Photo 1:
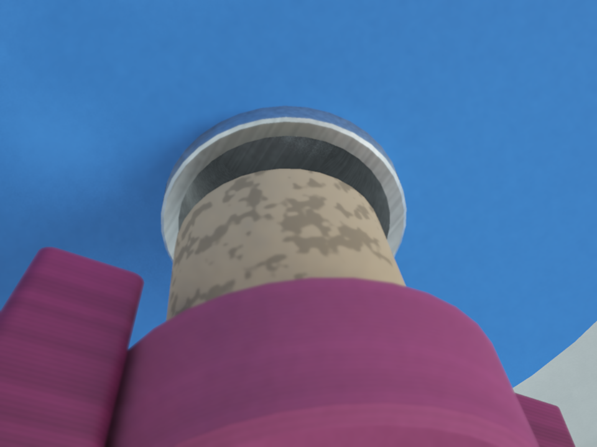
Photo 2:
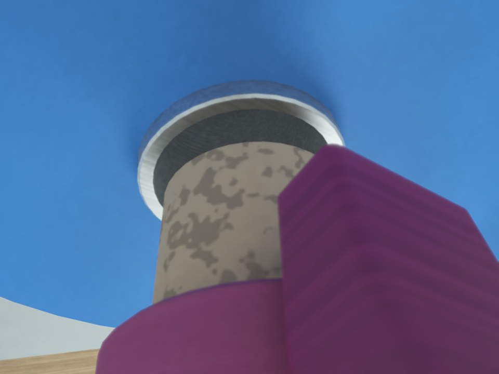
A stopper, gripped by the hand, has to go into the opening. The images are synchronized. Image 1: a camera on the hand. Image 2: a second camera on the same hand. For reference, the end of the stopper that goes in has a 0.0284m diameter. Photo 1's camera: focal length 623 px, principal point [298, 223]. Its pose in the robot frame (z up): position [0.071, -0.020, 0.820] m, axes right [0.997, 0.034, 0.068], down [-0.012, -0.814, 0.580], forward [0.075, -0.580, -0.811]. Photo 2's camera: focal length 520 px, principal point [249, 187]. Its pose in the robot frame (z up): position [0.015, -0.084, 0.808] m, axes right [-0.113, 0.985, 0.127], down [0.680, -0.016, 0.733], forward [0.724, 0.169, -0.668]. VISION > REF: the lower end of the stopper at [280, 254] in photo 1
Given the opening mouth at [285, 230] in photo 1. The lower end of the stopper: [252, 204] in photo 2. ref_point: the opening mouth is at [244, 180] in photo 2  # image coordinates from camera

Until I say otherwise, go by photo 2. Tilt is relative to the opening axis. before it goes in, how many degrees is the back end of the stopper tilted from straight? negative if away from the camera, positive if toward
-2°
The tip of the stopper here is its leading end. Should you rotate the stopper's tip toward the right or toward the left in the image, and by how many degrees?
Toward the left, 4°
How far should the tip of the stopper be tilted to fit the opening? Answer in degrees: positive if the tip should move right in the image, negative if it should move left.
-4°
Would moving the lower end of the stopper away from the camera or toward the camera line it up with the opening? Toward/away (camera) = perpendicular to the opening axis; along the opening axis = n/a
Away
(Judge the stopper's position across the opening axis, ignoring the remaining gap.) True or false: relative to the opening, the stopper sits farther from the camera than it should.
False
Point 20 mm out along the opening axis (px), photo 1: [294, 335]
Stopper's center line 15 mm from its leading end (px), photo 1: [292, 344]
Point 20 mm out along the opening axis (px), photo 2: [262, 286]
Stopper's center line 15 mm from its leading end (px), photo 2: [259, 291]
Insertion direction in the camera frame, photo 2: [-0.13, -0.73, 0.67]
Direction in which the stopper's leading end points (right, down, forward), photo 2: [-0.06, -0.77, 0.64]
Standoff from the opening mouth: 6.0 mm
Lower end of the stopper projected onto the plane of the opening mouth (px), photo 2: [248, 175]
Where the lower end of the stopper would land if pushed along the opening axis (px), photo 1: [278, 227]
